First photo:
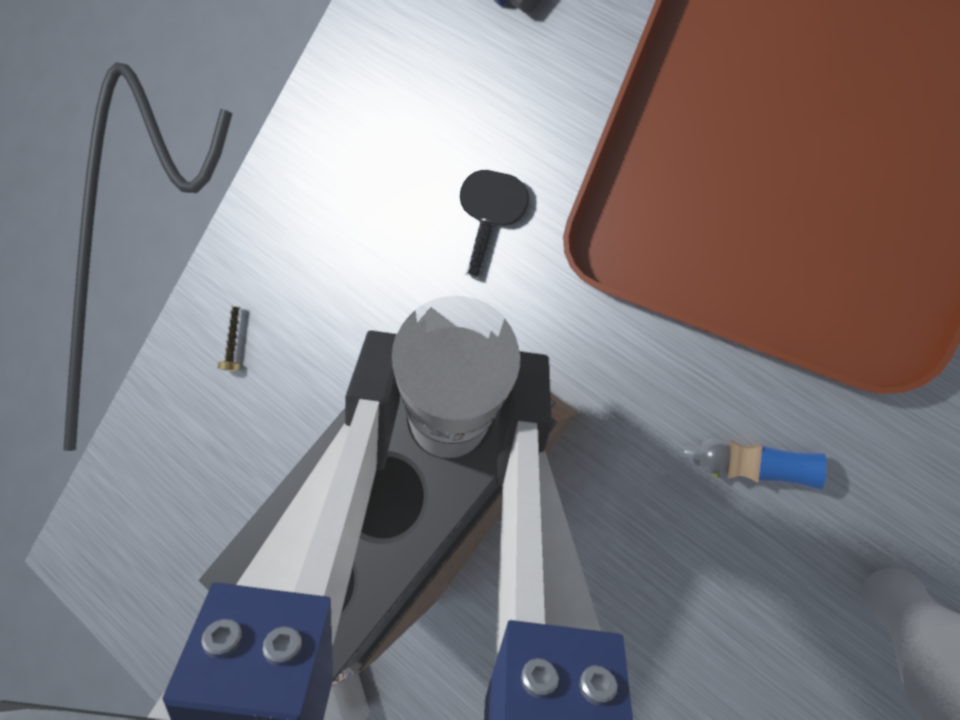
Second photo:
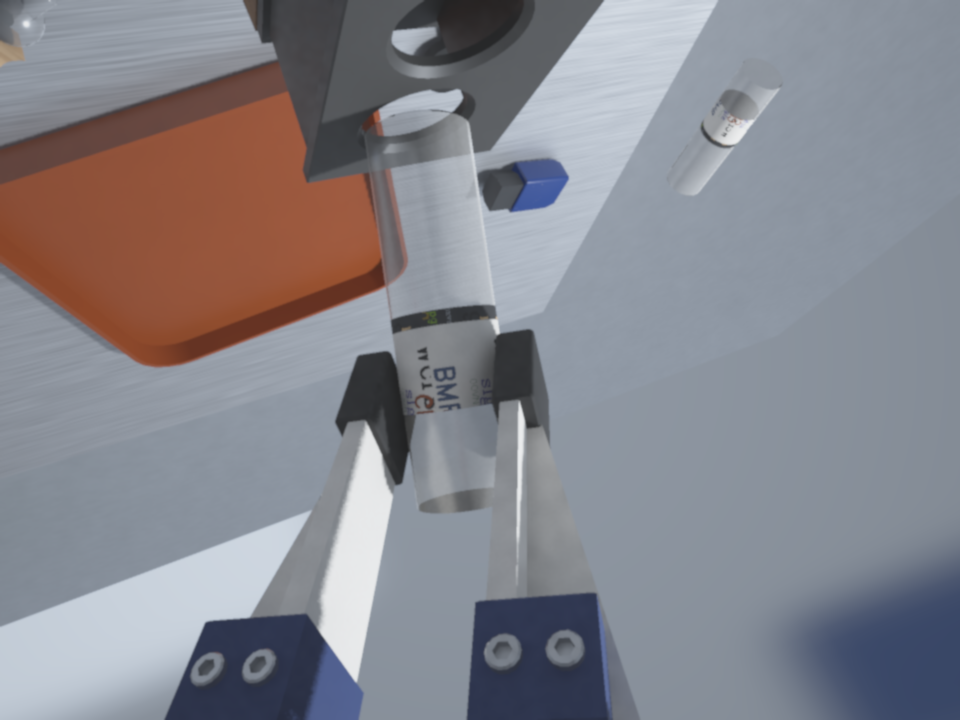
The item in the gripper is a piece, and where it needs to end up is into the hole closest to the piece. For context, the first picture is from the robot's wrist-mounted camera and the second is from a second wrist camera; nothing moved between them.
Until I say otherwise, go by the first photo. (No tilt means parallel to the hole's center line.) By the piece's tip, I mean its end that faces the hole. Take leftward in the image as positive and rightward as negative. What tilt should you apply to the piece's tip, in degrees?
-10°
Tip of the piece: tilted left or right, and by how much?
Left by 10°
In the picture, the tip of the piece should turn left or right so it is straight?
right
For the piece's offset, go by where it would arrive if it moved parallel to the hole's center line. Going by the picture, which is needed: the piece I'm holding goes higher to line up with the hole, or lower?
higher
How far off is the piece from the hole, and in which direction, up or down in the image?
2.0 mm down
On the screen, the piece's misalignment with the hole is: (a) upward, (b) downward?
(b) downward
